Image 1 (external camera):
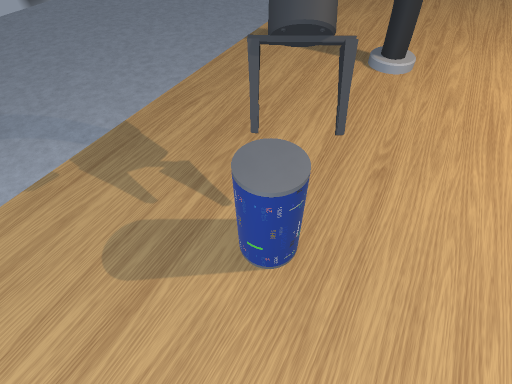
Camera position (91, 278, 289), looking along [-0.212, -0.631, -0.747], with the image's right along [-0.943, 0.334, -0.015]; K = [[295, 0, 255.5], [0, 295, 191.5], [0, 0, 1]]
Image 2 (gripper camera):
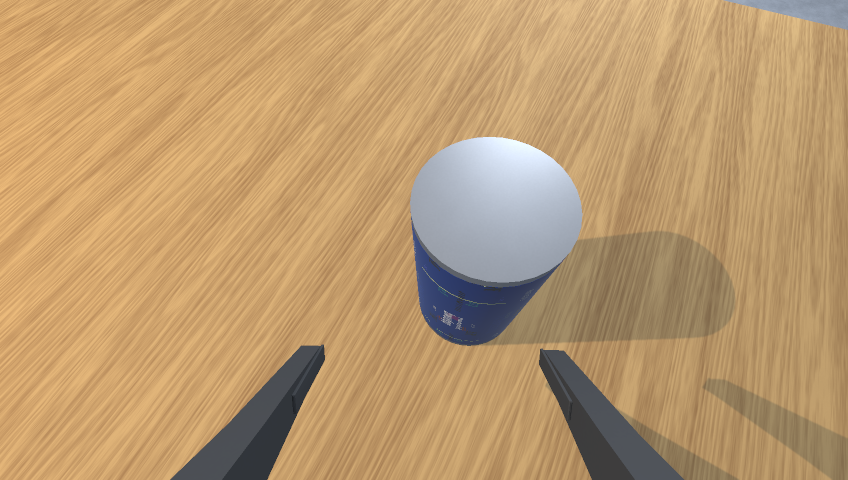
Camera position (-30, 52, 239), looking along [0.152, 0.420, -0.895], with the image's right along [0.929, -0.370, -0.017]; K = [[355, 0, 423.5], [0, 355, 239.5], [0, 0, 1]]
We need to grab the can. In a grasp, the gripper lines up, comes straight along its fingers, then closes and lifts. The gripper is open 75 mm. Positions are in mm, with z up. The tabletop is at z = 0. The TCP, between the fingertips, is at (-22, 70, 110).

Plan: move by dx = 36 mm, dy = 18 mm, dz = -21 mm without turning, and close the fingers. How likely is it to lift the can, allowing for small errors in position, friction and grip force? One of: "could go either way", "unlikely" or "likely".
unlikely

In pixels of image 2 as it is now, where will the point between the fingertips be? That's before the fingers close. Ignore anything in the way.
(491, 289)

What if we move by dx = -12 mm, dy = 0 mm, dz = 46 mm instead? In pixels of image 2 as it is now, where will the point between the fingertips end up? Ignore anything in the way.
(384, 342)

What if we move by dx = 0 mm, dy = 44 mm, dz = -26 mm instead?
(395, 272)

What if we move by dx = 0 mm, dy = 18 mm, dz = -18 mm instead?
(414, 319)

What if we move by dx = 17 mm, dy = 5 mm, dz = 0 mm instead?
(470, 323)
